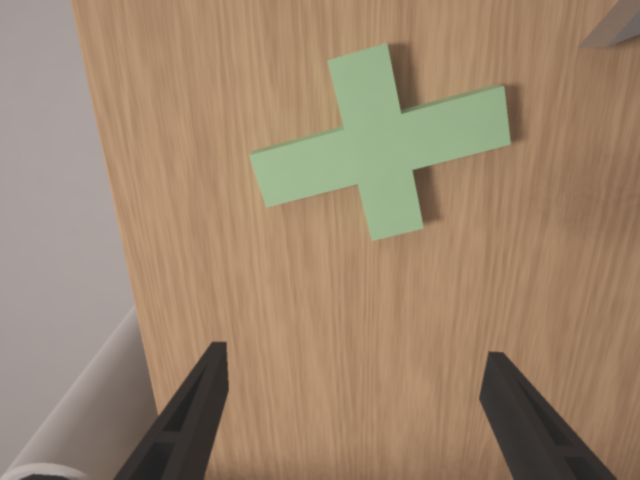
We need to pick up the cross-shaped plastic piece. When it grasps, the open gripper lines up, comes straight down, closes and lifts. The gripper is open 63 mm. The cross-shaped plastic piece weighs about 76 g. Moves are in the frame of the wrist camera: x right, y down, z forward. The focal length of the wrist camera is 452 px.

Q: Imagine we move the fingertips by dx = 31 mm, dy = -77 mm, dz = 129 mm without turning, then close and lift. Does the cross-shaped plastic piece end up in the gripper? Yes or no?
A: No

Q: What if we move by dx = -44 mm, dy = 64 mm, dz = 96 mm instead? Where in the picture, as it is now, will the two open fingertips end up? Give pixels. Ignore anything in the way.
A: (175, 447) and (312, 452)

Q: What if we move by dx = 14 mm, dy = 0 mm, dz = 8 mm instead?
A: (286, 357) and (524, 366)

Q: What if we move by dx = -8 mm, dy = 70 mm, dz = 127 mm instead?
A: (261, 431) and (380, 435)

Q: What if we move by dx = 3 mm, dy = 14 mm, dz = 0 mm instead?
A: (238, 424) and (494, 433)

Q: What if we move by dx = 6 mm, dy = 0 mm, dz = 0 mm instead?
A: (251, 366) and (506, 375)
